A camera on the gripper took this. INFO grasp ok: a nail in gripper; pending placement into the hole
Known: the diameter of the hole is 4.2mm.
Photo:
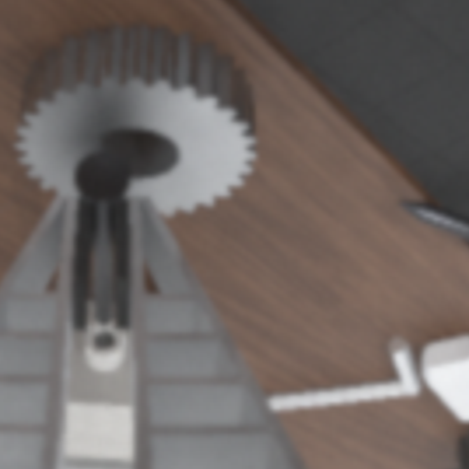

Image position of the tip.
(104, 326)
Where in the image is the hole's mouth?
(104, 338)
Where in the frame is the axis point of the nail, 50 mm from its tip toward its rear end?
(102, 202)
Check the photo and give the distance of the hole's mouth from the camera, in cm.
19.2 cm
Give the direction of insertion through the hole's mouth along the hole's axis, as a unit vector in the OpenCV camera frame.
[-0.03, 0.57, 0.82]
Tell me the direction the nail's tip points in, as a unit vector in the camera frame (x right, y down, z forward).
[-0.02, 0.53, 0.85]
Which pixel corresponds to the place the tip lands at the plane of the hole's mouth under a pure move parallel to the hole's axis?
(104, 328)
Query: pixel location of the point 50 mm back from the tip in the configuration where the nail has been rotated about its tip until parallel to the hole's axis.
(104, 187)
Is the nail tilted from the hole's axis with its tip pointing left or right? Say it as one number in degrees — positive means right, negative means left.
0
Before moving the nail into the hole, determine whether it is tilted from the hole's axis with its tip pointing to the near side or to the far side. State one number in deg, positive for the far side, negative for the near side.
+3
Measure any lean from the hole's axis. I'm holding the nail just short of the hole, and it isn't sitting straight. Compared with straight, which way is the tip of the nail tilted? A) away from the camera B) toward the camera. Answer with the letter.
A
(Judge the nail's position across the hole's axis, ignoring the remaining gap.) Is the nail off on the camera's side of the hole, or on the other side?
the other side
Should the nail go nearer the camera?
Yes
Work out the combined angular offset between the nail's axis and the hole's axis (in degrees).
3 degrees
